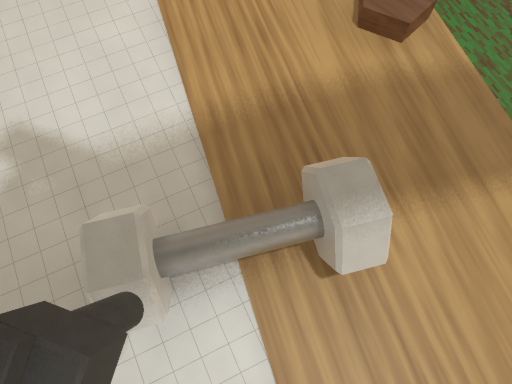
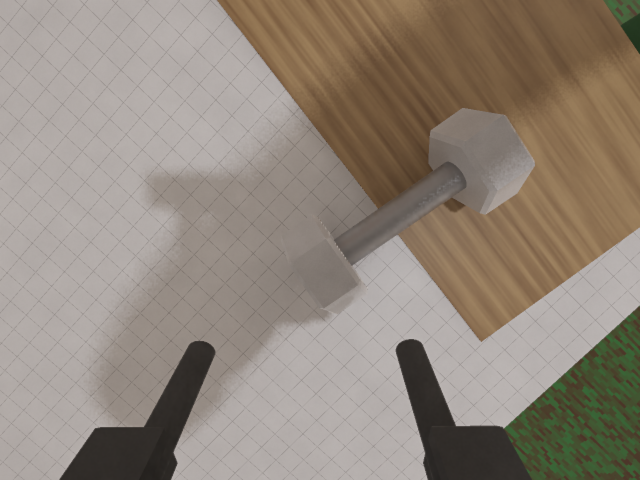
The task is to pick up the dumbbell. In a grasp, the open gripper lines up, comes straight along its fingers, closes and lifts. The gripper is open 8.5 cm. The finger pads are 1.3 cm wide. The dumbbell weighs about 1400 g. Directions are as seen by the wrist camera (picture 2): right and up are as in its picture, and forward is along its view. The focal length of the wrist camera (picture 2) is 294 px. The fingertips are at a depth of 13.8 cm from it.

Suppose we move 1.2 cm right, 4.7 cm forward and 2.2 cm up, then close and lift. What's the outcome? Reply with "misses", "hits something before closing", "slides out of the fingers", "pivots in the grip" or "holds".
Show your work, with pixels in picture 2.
Open fingertips: (260, 288) and (395, 287)
Their height above the table: 7.1 cm
Way in: clear.
Between the pads: nothing. They close 0.5 cm short of it.
Answer: misses
